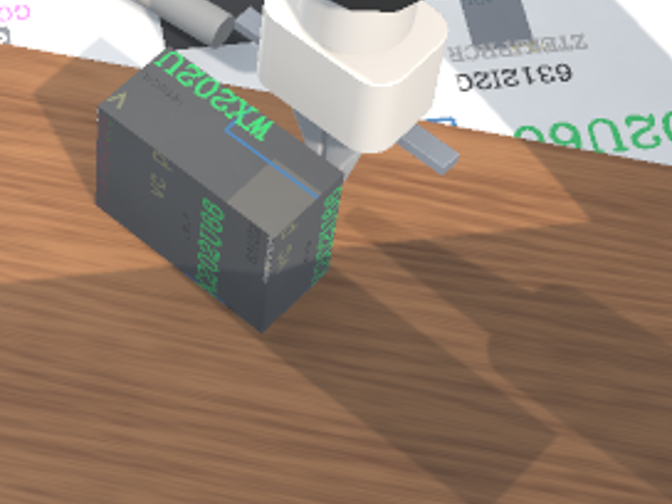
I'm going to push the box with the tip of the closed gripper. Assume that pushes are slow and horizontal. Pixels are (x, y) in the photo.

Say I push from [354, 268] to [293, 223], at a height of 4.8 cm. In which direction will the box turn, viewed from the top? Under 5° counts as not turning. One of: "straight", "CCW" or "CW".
straight

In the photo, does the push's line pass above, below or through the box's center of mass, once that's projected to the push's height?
Through it

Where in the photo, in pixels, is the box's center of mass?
[215, 189]

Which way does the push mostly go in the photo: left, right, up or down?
left
